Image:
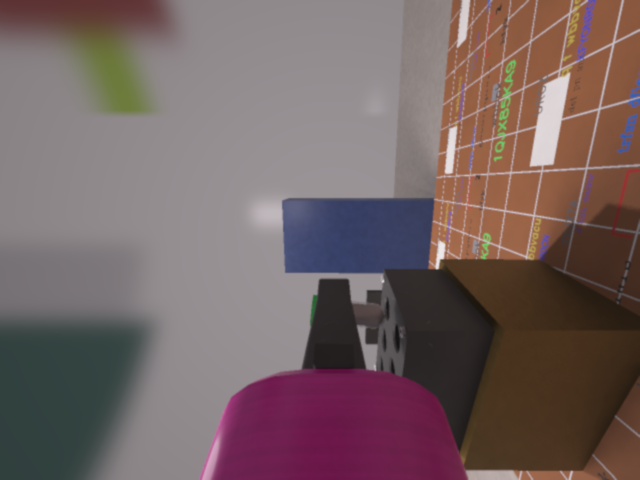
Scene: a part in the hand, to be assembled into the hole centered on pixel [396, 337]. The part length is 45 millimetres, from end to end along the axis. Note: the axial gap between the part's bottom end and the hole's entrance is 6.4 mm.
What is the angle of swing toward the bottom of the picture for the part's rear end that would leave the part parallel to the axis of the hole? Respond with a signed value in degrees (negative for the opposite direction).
5
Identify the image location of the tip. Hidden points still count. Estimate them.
x=385, y=316
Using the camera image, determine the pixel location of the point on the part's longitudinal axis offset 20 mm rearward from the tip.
x=352, y=313
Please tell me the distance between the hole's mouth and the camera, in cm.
16.6 cm
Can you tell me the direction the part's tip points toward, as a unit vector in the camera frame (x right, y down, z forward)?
[1.00, 0.10, 0.02]
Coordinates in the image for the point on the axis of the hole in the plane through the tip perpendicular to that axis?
x=385, y=337
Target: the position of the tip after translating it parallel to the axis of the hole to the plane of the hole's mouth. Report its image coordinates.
x=395, y=316
